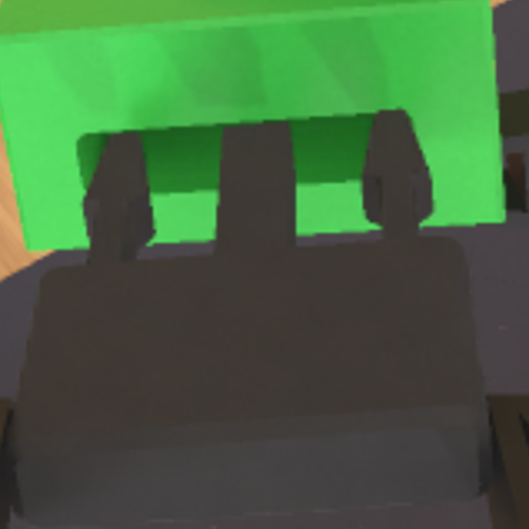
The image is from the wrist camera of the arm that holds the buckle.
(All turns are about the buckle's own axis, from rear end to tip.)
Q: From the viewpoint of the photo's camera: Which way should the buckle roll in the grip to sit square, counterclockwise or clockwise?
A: Clockwise
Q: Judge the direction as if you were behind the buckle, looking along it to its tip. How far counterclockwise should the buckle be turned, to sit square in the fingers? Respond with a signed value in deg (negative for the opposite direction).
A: -6.1
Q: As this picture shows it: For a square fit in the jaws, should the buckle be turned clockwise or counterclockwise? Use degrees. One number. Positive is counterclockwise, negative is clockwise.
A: -6.1
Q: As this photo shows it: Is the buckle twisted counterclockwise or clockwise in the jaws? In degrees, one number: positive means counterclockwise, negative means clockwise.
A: 6.1
